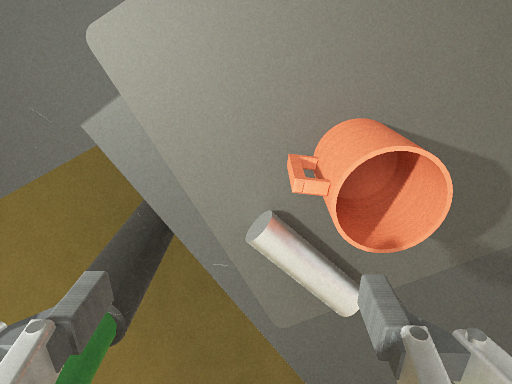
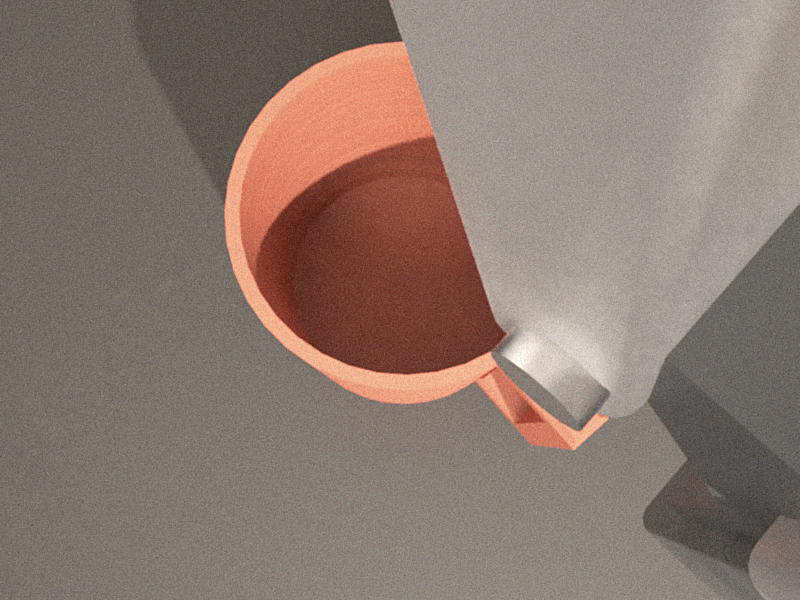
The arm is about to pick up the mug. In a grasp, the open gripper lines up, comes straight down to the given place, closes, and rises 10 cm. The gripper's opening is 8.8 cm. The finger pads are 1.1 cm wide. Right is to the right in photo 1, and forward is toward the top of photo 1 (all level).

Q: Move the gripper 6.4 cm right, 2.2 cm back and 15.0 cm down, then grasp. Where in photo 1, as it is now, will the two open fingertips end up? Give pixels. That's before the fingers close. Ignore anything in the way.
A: [275, 184] and [384, 184]

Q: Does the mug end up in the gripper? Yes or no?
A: Yes

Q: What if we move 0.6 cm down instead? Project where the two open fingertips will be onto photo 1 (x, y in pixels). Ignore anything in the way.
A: [118, 274] and [354, 277]

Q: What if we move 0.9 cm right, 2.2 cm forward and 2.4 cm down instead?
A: [149, 201] and [371, 203]
